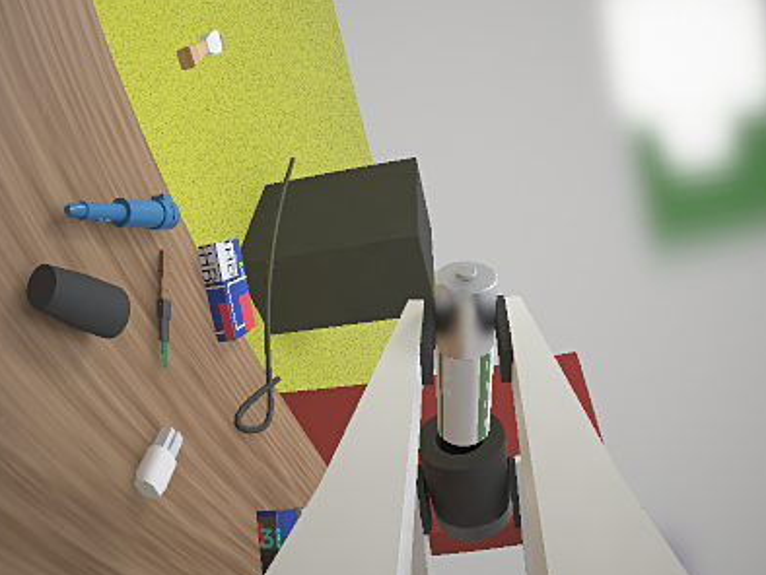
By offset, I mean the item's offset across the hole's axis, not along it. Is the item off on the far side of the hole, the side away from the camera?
No
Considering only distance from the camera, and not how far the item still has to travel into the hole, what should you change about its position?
Move it farther from the camera
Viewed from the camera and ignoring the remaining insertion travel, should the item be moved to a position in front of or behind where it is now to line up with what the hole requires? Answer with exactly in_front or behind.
behind
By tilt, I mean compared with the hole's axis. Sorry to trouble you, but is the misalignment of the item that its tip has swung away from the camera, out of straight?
Yes
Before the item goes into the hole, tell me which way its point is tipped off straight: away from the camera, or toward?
Away
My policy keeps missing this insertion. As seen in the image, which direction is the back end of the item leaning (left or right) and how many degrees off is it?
Right, 7.1 degrees
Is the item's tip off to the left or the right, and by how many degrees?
The left, 7.1°
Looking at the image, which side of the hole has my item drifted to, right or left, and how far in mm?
Right, 1 mm
